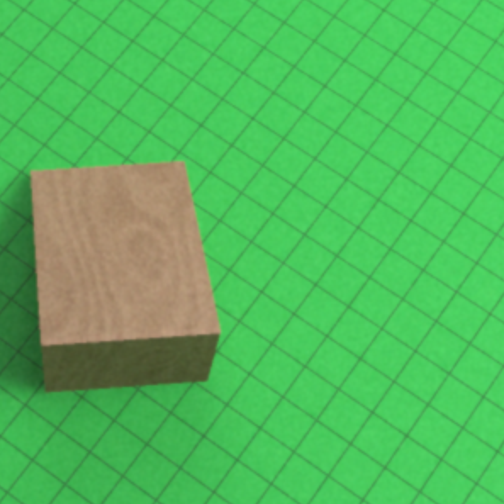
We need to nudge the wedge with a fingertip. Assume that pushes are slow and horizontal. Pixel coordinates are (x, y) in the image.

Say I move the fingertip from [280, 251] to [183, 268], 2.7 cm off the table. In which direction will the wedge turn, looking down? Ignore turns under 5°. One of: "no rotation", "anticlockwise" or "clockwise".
no rotation
